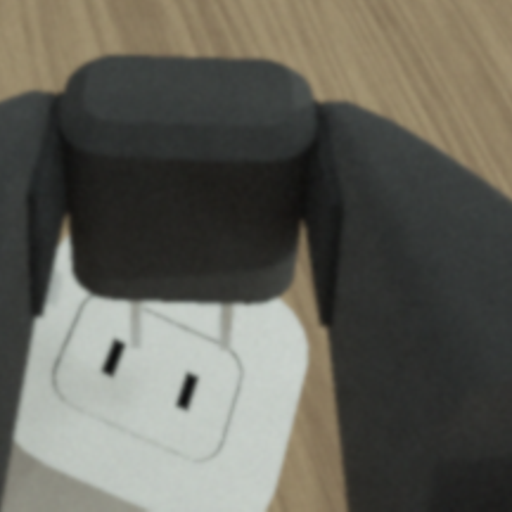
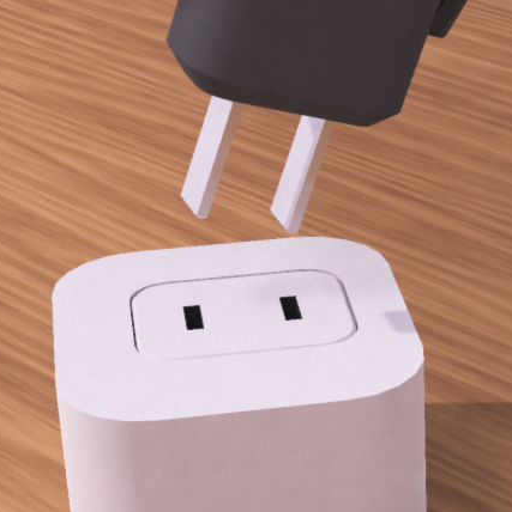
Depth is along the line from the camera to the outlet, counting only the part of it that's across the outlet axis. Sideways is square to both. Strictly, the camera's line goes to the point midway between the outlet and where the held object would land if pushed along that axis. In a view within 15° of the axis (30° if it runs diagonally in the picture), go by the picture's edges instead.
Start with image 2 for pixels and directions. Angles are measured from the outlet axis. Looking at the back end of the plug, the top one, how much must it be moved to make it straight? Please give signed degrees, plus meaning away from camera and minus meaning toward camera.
-3°
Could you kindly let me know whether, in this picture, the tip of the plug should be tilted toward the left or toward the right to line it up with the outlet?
The tip should be tilted toward the right.
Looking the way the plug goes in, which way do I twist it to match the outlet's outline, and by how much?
Clockwise, 14°
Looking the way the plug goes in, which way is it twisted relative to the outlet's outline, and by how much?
Counterclockwise, 14°
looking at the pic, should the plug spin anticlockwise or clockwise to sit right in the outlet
clockwise
